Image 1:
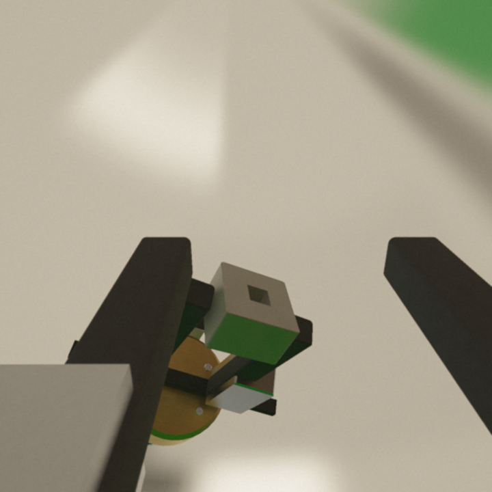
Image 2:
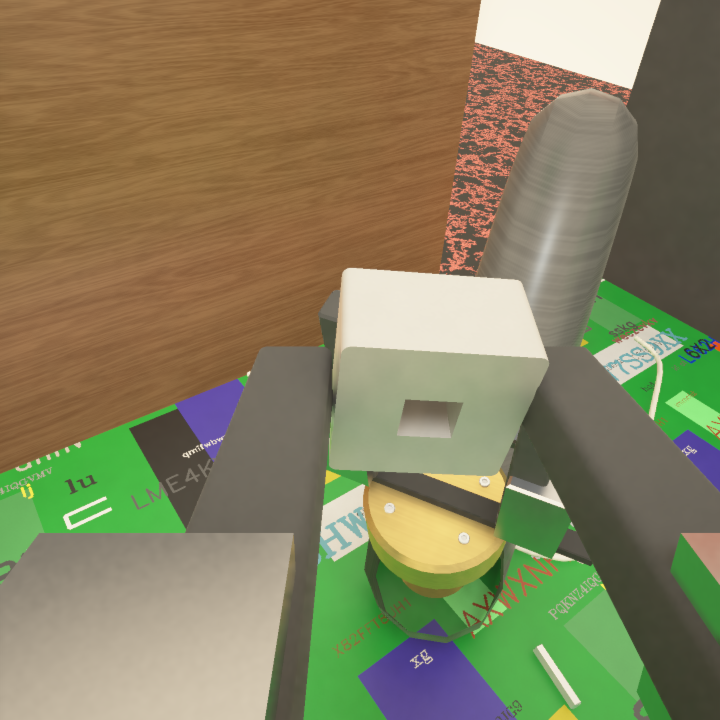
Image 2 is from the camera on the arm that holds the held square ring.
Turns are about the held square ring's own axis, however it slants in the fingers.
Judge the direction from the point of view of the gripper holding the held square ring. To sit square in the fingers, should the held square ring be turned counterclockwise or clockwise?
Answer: Counterclockwise

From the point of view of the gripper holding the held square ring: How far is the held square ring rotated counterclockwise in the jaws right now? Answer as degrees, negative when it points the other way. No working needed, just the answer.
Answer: -6

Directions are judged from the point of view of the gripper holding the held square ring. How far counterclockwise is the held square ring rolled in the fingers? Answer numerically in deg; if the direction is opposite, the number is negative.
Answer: -6

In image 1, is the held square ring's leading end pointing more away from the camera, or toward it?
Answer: Toward
